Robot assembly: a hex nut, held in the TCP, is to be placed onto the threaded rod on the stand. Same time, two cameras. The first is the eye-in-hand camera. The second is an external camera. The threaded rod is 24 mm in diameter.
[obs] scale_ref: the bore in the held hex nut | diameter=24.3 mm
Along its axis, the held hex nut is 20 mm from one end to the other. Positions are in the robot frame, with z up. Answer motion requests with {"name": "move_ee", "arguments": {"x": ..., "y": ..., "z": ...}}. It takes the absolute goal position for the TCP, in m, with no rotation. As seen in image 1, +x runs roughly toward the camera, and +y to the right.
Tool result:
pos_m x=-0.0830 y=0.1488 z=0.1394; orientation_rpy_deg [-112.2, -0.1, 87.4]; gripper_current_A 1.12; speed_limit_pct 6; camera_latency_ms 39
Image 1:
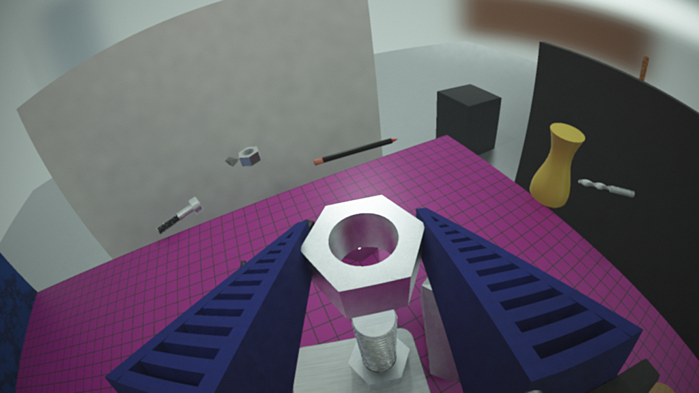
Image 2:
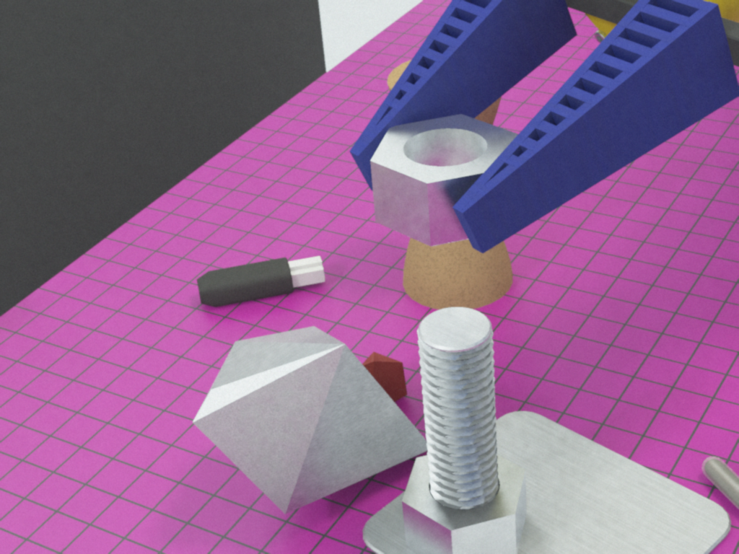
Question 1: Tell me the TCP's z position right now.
0.1394
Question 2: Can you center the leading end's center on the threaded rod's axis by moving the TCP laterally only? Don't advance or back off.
{"name": "move_ee", "arguments": {"x": -0.0830, "y": 0.1488, "z": 0.1394}}
